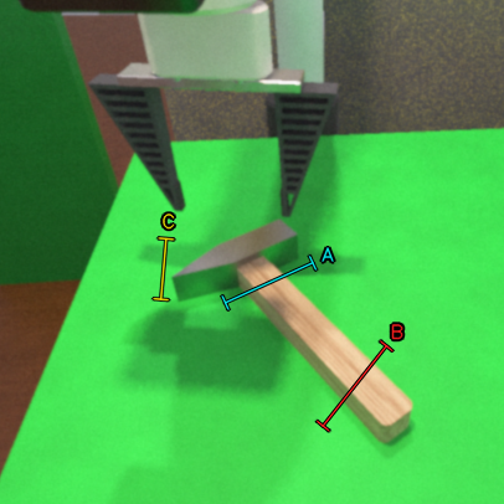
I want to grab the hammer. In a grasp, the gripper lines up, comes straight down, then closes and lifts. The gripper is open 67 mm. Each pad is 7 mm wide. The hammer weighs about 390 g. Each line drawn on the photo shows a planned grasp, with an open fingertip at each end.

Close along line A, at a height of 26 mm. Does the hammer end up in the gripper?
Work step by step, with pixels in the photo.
Open fingertips: [225, 302] and [312, 262]
Way in: clear.
Between the pads: nothing. They close 8 mm short of it.
Answer: No
